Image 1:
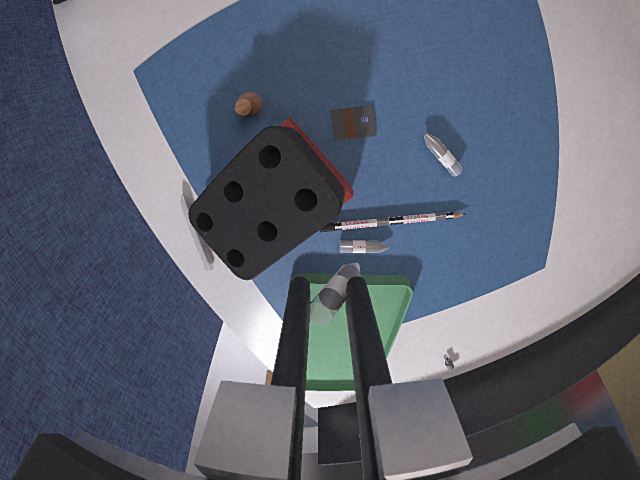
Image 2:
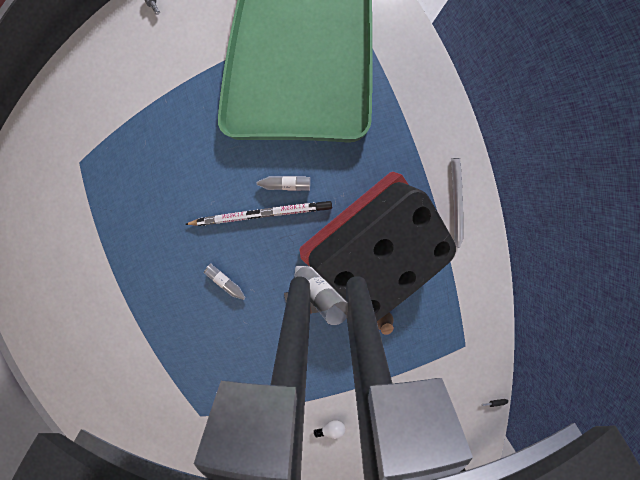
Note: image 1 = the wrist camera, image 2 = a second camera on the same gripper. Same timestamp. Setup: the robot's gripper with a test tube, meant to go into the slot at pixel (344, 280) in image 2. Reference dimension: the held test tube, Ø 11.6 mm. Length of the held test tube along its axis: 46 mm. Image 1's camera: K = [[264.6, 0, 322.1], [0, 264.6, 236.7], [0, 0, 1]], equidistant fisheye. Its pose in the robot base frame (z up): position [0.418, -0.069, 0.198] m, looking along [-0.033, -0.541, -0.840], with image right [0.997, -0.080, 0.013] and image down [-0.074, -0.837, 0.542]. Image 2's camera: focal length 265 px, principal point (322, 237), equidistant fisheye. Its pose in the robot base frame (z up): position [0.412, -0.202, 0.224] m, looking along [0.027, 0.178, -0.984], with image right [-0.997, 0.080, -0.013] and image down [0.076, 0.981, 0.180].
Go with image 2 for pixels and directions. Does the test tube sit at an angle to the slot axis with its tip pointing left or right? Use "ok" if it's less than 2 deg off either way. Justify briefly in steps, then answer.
Tip at (297, 268)
30 mm back along its center line: (321, 294)
If it were straight, that would be at (301, 298)
The difference has a component of 19.6 px right
At about 2.2 px/mm, that's 19.6 / 2.2 = 8.9 mm
Its tail end leans asin(8.9 / 30) = 17° that way, so its tip points left
So: left
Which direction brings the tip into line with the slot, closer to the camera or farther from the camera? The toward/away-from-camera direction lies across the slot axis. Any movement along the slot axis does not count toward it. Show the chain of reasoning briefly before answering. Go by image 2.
Image 2: tip at (297, 268), slot at (344, 280)
Image 1: tip at (356, 265), slot at (305, 200)
Let g be the gap along the axis, d the offset away from image 2's camera, and s the offset to the right in image 2
s ≈ -25.5 mm
In image 2 it looks -16.2 mm out along the axis: 0.55 g + 0.83 d + 0.1 s = -16.2
In image 1 it looks 8.7 mm out along the axis: 0.31 g - 0.54 d + 0.78 s = 8.7
Solving: g = 29.5 mm, d = -36.0 mm
So: farther
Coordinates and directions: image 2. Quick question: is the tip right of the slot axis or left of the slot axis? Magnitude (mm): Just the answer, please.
left, 25.5 mm
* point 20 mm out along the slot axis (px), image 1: (298, 208)
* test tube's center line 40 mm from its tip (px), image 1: (325, 305)
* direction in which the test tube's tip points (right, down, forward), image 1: [0.44, -0.35, 0.83]
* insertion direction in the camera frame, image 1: [0.14, -0.37, 0.92]
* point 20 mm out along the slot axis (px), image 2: (351, 295)
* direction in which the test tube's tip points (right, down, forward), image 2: [-0.44, -0.31, 0.84]
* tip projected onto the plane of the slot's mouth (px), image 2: (294, 247)
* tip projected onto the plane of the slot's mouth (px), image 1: (358, 244)
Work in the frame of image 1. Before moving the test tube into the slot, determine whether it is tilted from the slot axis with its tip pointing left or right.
right
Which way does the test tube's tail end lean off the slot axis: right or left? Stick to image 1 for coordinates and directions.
left
